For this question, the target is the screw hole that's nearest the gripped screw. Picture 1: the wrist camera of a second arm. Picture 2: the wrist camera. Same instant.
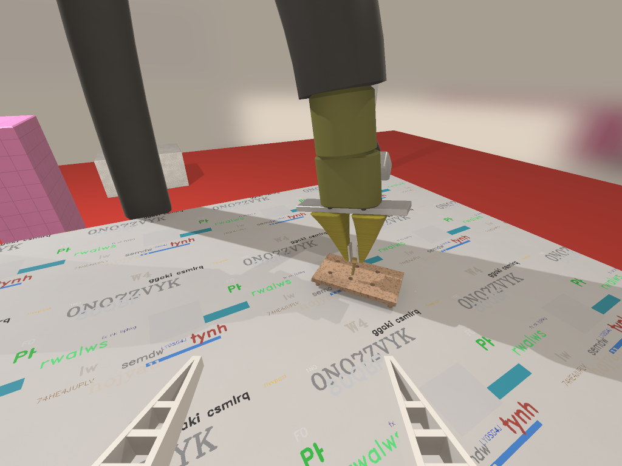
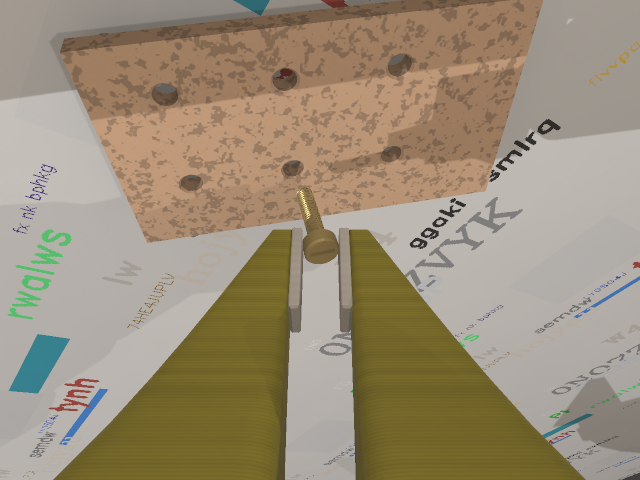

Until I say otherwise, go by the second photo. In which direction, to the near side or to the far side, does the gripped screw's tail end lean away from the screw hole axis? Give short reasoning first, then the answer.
Tip at (304, 193)
20 mm back along its center line: (322, 251)
If it were straight, that would be at (318, 258)
The difference has a component of 5.6 px to the near side
At about 2.88 px/mm, that's 5.6 / 2.88 = 1.9 mm
Its tail end leans asin(1.9 / 20) = 5° that way, so its tip points to the far side
So: near side

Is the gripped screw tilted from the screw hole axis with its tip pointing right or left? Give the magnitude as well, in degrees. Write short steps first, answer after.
Tip at (304, 193)
20 mm back along its center line: (322, 251)
If it were straight, that would be at (318, 258)
The difference has a component of 4.6 px right
At about 4.72 px/mm, that's 4.6 / 4.72 = 1.0 mm
Its tail end leans asin(1.0 / 20) = 3° that way, so its tip points left
So: left, 3 degrees

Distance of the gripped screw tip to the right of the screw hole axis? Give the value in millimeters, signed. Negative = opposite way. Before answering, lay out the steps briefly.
Tip at (304, 193), screw hole at (293, 169)
Gap along the axis ≈ 7.0 mm
Pushed straight in, it lands at (299, 174)
Its miss has a component of 5.0 px right
Scale that way ≈ 4.05 px/mm
Offset = 5.0 / 4.05 = 1.2 mm
So: +1.2

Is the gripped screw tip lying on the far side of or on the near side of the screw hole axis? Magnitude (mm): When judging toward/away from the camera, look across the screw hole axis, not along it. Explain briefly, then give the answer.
The second photo: tip at (304, 193), screw hole at (293, 169)
The first photo: tip at (352, 274), screw hole at (350, 278)
Let g be the gap along the axis, d the offset away from the second photo's camera, and s the offset to the right in the second photo
s ≈ 1.2 mm
In the second photo it looks 6.1 mm out along the axis: 0.67 g + 0.74 d - 0.01 s = 6.1
In the first photo it looks 4.3 mm out along the axis: 0.78 g - 0.62 d - 0.09 s = 4.3
Solving: g = 7.1 mm, d = 1.8 mm
So: far side, 1.8 mm
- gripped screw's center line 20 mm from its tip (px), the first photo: (355, 259)
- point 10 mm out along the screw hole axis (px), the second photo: (299, 198)
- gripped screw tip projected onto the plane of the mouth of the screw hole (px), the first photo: (351, 279)
